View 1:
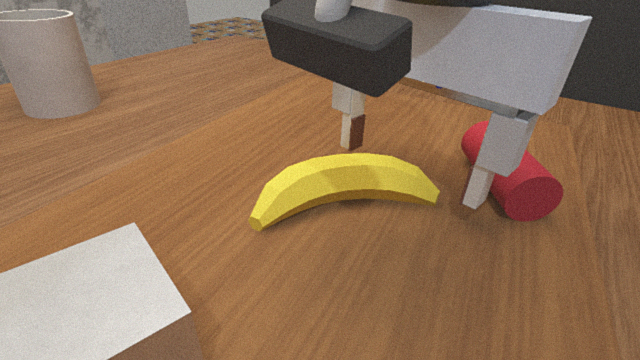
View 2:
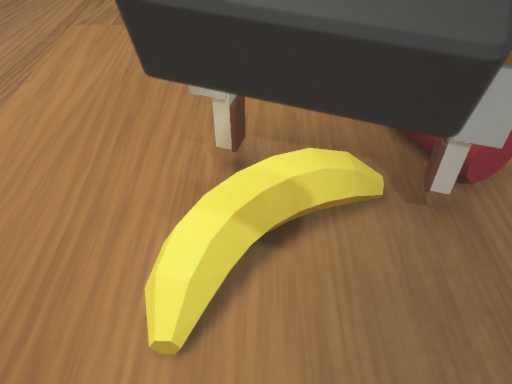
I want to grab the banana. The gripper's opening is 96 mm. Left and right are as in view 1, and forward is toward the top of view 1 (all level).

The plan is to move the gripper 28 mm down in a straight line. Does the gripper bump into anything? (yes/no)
yes
